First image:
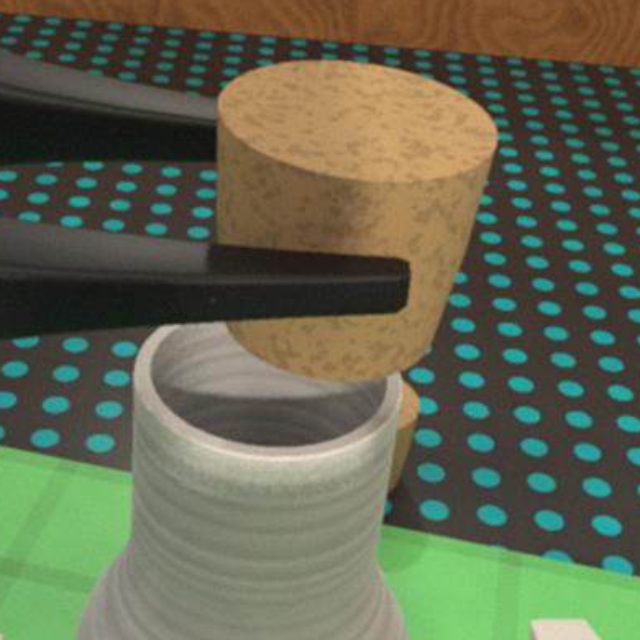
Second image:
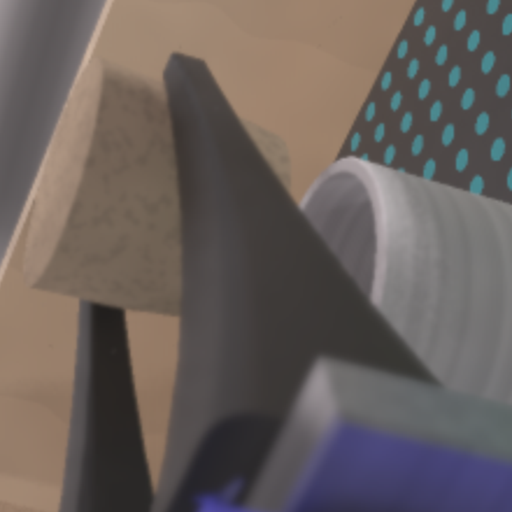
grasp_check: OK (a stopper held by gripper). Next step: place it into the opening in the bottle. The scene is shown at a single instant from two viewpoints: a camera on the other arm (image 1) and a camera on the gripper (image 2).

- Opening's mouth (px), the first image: [269, 371]
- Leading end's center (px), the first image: [327, 317]
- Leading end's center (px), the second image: [250, 227]
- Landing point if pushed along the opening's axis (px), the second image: [315, 245]
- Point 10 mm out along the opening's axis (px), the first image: [274, 314]
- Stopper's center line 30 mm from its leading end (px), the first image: [356, 124]
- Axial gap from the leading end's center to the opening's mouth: 11.1 mm
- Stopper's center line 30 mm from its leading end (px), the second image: [69, 171]
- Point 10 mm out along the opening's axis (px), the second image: [261, 266]
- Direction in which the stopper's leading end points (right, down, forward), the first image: [-0.10, 0.84, 0.53]
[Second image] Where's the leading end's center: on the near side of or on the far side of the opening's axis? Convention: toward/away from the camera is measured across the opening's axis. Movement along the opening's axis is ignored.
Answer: Far side
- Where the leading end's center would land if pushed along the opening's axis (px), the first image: [320, 381]
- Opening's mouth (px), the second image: [321, 283]
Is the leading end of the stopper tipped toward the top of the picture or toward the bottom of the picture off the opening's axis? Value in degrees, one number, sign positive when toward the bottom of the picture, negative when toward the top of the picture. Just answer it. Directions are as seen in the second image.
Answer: 1.3
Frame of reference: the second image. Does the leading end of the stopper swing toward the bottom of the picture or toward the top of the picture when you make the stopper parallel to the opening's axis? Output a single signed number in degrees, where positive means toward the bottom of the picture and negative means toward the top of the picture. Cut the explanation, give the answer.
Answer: -1.3
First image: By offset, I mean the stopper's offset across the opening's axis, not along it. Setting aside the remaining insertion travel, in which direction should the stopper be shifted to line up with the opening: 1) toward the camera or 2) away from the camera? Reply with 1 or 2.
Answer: 2
